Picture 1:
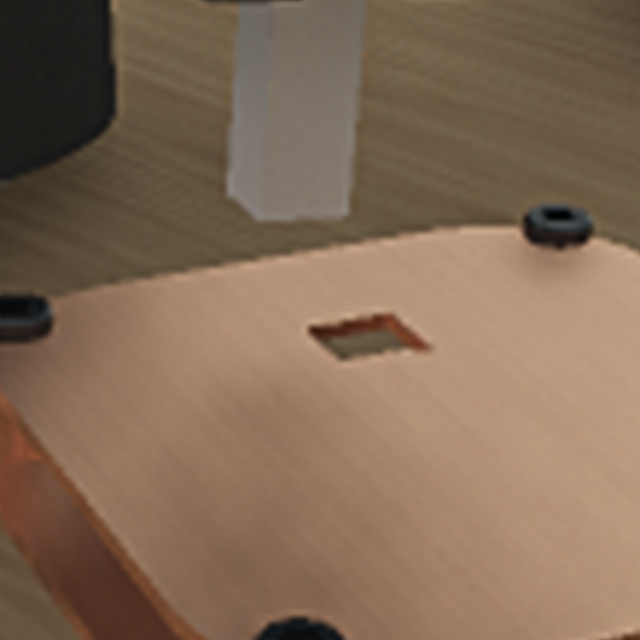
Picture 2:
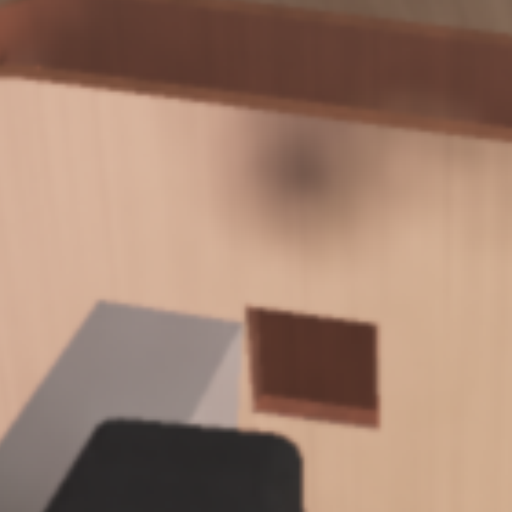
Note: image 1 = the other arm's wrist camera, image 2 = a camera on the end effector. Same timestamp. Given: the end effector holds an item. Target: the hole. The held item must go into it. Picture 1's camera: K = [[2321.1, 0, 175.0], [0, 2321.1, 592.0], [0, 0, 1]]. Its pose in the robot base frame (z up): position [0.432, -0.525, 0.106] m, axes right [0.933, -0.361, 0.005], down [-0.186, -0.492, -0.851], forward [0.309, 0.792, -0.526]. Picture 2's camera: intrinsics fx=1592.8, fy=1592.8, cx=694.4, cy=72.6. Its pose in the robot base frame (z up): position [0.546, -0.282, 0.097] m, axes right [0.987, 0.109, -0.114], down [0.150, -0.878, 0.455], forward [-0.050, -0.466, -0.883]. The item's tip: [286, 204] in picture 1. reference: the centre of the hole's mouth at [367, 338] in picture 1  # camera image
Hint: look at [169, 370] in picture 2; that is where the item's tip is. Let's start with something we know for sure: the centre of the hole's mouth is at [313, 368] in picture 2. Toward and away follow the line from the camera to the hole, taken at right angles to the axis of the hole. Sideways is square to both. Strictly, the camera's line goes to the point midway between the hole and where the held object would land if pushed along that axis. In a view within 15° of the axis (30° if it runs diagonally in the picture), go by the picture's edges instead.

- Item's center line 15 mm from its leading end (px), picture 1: [299, 38]
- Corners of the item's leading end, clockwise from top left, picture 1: [227, 192], [313, 188], [348, 216], [259, 221]
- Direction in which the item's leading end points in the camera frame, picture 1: [-0.05, 0.89, 0.45]
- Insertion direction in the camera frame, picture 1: [-0.01, 0.85, 0.53]
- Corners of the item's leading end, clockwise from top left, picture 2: [98, 299], [243, 322], [237, 438], [97, 417]
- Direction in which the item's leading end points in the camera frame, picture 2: [0.04, -0.41, 0.91]
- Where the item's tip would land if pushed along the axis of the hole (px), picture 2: [236, 267]
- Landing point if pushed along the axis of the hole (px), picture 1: [283, 314]
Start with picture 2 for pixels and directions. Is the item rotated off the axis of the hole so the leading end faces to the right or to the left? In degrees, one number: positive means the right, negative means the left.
-2
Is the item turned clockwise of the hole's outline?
Yes.
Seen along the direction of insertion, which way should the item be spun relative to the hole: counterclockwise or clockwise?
It should be spun counterclockwise.
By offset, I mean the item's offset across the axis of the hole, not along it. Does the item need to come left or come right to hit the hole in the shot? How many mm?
Right, 7.7 mm
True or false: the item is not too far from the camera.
True
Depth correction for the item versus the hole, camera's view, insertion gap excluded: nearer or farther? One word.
farther
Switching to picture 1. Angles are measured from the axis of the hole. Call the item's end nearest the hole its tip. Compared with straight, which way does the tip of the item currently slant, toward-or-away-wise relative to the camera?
Toward the camera
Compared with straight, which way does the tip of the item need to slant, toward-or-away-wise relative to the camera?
Away from the camera
